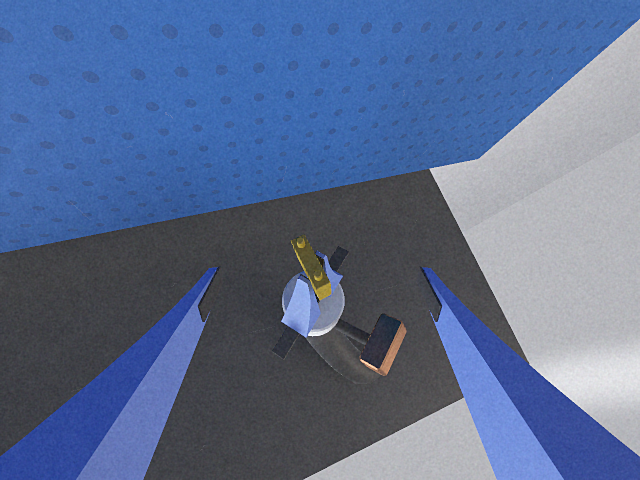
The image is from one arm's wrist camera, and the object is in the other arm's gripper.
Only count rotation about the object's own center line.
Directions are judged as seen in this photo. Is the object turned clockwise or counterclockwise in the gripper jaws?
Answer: clockwise
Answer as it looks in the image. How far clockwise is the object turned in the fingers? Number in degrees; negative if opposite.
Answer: 32
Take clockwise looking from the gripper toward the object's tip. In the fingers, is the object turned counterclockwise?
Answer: yes
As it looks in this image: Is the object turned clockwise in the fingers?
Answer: yes
